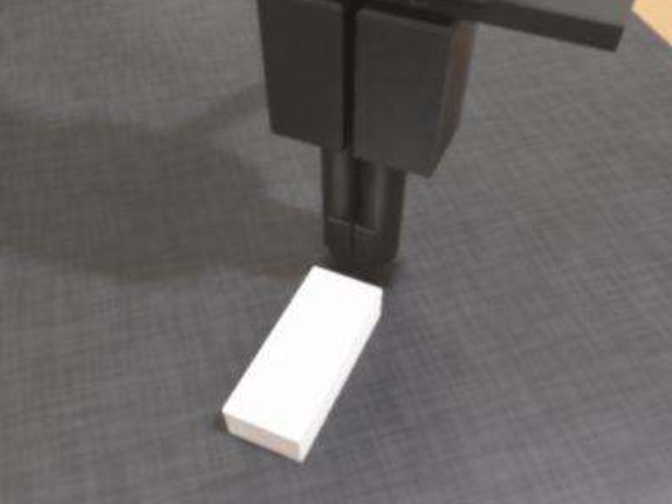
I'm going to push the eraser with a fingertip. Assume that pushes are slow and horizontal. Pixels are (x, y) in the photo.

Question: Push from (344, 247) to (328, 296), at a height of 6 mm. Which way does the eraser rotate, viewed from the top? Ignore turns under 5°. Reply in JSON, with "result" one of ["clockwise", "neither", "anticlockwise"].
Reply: {"result": "neither"}
